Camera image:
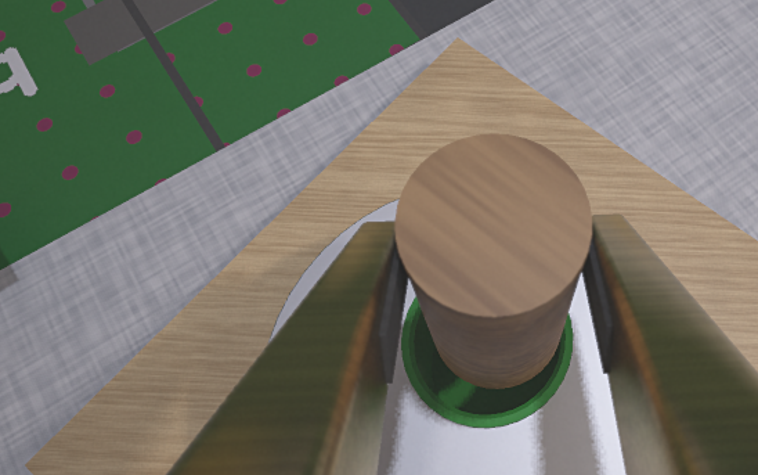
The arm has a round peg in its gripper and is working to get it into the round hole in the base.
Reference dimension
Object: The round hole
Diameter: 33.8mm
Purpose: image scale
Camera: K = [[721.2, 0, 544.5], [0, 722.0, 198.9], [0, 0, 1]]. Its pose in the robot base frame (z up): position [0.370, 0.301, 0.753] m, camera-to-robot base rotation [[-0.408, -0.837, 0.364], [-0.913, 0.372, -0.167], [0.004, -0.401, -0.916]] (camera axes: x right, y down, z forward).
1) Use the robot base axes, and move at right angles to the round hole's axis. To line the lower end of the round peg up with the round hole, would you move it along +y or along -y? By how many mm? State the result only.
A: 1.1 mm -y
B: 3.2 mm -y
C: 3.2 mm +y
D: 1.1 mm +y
C
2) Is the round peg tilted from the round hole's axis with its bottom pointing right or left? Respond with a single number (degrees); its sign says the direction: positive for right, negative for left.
-3
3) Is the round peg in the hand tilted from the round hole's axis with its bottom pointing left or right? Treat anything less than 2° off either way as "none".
left
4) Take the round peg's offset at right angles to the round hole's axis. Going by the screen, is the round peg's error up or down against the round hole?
The error is up on the screen.
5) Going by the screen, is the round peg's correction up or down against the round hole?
The correction is down on the screen.
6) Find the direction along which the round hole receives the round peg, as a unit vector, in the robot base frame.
[0.00, 0.00, -1.00]
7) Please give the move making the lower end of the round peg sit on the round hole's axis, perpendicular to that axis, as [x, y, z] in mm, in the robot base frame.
[-1.4, 3.2, 0.0]
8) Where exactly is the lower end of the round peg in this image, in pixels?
(497,323)
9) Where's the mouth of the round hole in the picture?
(487,337)
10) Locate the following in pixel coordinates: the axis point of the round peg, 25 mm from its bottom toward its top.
(496,291)
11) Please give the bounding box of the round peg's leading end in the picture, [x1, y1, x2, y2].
[432, 262, 561, 388]
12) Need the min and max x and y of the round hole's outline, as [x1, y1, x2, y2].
[413, 267, 561, 414]
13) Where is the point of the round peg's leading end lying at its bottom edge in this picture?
(495,388)
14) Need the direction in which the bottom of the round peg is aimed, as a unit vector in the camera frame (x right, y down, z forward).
[-0.05, 0.40, 0.91]
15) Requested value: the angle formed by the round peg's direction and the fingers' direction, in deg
52°
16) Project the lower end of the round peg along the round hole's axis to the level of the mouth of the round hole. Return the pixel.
(498,326)
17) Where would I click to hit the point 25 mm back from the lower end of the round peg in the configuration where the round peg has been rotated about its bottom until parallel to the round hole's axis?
(490,291)
